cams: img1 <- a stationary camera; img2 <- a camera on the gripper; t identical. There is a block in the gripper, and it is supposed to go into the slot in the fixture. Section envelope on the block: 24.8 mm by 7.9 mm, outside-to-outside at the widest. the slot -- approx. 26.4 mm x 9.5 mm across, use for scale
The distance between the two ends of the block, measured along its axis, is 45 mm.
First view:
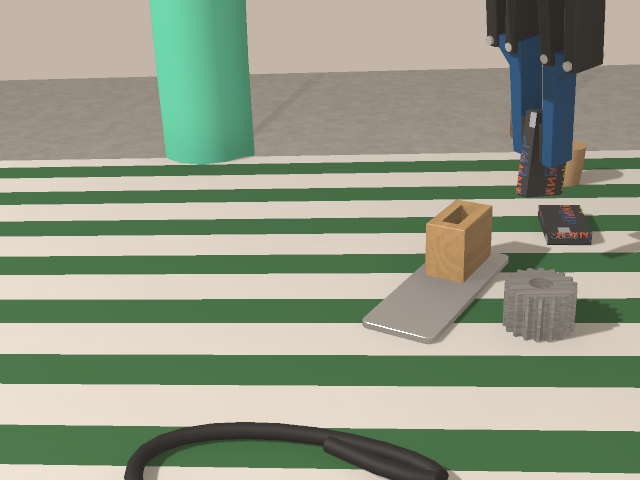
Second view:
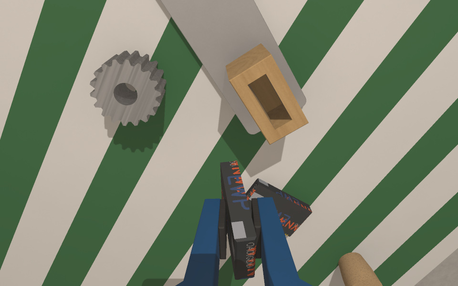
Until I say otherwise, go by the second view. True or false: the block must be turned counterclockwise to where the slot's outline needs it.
True

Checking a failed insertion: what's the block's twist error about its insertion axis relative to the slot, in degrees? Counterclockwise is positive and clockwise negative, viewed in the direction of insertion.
-30°

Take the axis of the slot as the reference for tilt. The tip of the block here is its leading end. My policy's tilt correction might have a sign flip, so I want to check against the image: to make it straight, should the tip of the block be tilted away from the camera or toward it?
The tip should be tilted away from the camera.

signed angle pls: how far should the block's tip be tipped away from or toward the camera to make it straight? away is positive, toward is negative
+10°

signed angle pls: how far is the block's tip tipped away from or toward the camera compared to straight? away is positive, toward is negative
-10°

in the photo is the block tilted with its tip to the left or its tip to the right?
left

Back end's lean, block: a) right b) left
a

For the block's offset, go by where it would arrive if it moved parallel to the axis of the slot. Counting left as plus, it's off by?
29 mm

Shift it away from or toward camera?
Toward
